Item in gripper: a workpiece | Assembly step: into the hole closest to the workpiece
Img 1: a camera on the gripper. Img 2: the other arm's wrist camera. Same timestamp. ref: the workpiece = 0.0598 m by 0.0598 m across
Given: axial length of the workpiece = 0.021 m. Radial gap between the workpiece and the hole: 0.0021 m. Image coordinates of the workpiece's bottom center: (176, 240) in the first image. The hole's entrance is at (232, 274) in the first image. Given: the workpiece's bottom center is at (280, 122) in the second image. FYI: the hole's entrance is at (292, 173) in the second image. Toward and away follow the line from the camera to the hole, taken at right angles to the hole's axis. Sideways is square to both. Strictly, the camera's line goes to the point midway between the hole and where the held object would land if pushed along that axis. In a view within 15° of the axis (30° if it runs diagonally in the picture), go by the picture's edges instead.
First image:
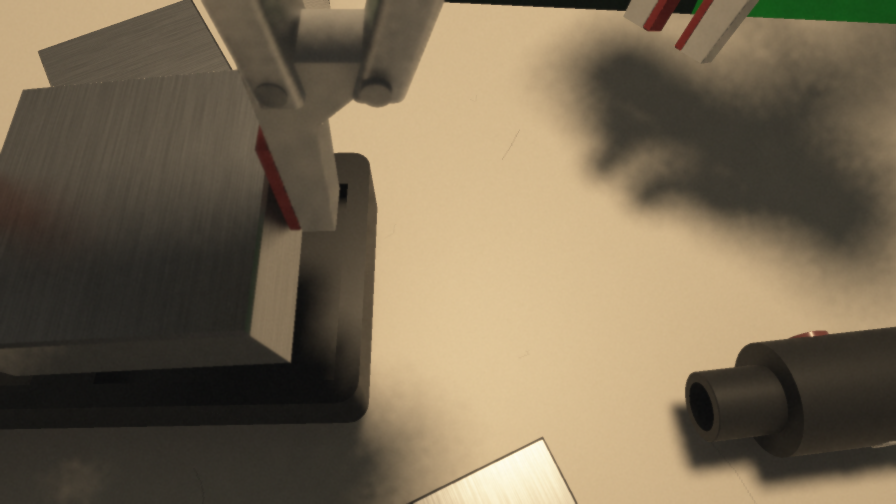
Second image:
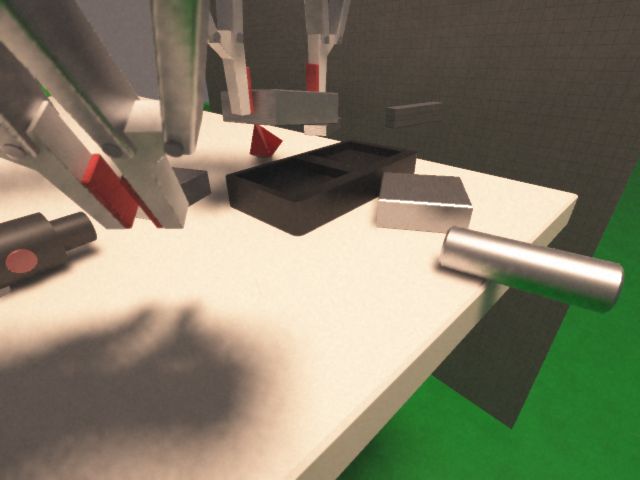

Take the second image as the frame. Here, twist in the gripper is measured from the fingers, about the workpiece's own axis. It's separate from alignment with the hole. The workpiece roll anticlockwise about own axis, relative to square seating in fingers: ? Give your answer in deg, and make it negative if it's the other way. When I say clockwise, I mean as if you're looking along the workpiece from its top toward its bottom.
0

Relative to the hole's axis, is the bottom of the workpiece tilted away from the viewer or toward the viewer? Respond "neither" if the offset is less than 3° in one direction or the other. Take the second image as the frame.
toward

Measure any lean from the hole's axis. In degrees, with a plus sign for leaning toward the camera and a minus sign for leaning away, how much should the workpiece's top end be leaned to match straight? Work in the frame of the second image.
+7°

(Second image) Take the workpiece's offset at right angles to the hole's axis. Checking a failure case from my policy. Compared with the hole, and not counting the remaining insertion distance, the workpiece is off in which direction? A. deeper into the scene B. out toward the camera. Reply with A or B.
A

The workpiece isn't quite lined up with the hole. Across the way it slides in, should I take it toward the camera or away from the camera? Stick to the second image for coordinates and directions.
toward

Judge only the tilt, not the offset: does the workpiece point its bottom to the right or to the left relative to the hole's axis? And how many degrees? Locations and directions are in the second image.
3° left

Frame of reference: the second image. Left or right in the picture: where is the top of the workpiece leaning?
Right

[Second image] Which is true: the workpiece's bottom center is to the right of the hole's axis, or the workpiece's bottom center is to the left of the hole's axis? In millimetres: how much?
6.6 mm left

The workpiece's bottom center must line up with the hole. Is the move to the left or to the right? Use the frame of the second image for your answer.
right

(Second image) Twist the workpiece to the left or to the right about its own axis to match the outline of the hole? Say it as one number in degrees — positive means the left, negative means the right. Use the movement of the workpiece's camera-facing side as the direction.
0
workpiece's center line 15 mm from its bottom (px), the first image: (138, 209)
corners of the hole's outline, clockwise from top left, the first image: (146, 185), (348, 183), (333, 379), (93, 383)
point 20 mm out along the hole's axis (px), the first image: (208, 241)
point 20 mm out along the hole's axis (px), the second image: (291, 148)
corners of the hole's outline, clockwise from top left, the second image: (234, 175), (294, 157), (350, 172), (290, 195)
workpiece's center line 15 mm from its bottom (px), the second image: (280, 101)
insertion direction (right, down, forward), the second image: [0.01, 0.87, 0.49]
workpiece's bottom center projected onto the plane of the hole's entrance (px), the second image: (284, 171)
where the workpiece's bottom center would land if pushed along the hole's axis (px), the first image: (229, 303)

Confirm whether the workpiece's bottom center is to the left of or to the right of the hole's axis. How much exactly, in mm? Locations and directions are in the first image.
5.7 mm left

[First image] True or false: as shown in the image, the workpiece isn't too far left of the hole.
False

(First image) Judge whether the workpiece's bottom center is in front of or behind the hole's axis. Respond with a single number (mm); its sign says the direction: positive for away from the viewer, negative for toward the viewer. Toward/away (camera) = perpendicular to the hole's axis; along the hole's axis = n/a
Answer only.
-7.5

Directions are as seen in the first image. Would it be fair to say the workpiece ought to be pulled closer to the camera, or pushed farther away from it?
pushed
